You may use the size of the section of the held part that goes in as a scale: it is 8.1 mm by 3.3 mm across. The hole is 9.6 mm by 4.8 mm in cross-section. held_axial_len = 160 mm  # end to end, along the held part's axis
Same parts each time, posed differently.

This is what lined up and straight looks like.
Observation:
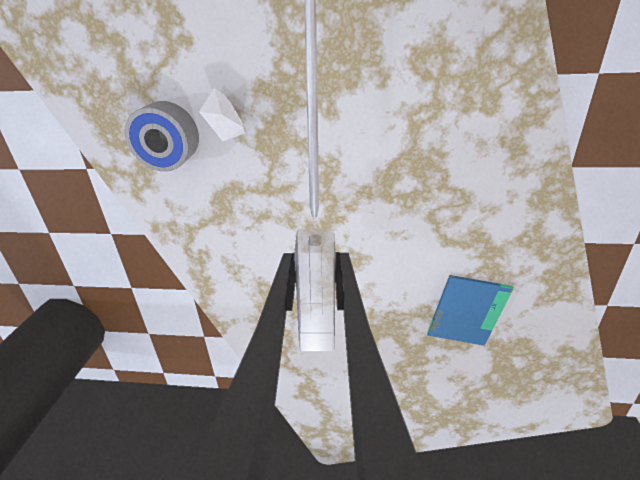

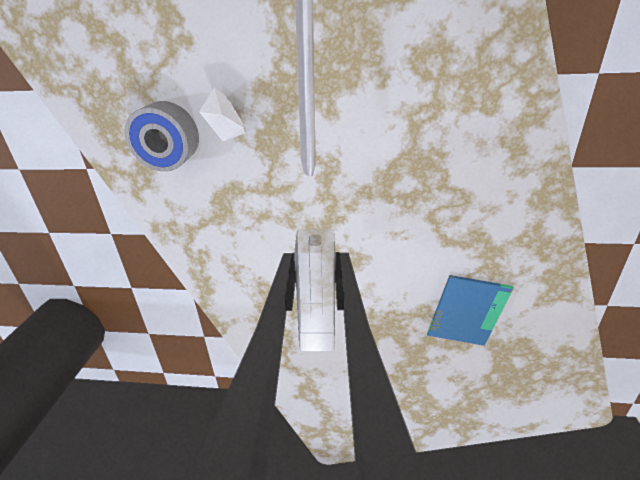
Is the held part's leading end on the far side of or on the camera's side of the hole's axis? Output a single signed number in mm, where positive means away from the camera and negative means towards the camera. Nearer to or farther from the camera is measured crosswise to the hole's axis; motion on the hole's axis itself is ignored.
-0.2
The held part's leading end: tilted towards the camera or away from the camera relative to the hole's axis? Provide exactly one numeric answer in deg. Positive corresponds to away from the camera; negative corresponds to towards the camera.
0.0
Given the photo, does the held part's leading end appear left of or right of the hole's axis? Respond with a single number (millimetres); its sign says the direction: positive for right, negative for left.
-1.8
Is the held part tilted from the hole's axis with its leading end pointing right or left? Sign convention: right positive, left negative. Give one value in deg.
0.0
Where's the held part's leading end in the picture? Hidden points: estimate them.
(308, 174)
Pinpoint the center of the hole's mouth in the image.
(315, 240)
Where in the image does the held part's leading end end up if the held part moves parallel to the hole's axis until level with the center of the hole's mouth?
(310, 240)

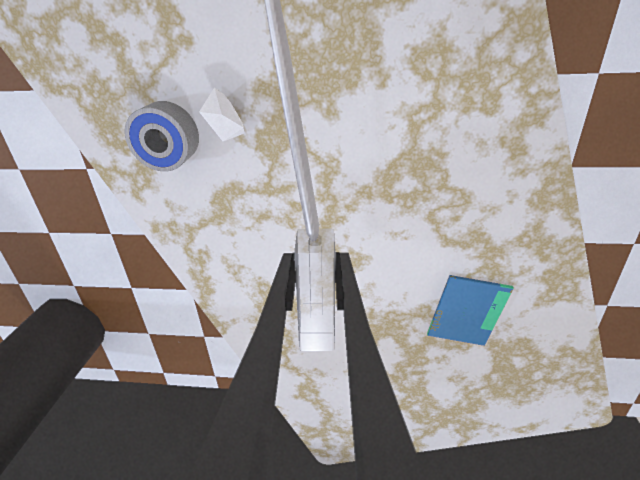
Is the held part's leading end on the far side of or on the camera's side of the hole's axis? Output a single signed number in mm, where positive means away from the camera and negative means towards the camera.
-1.6
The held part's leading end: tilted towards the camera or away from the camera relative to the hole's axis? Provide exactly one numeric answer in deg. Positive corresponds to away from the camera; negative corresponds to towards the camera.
-0.3
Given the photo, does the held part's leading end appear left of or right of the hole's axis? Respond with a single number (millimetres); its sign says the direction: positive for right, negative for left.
-0.2
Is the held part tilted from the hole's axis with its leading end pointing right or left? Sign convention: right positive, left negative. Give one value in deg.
7.9
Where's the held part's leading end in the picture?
(314, 238)
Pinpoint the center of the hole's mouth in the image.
(315, 240)
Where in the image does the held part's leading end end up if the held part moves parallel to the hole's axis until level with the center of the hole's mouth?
(314, 242)

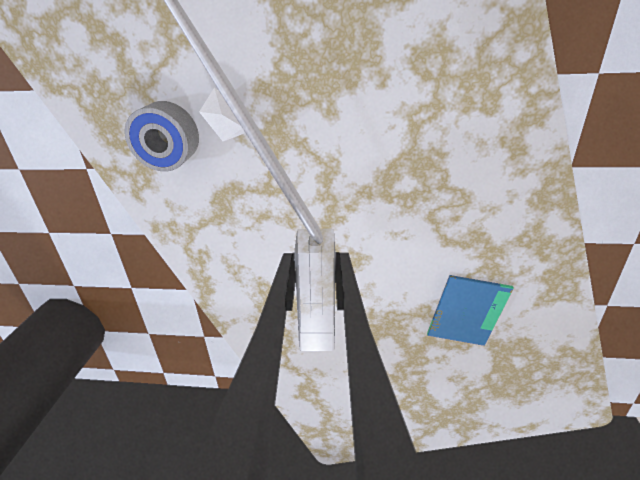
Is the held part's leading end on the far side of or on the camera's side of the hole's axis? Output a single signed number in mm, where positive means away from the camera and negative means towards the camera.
-1.9
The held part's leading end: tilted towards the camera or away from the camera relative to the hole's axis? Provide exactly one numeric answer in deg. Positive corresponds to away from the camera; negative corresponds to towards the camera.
-1.9
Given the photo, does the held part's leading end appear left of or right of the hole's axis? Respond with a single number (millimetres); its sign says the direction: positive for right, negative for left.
2.1
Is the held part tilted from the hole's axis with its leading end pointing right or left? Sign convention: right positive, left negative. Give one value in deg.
28.5
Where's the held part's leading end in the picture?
(320, 240)
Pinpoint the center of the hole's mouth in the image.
(315, 240)
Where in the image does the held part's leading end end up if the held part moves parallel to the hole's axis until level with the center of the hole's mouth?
(320, 242)
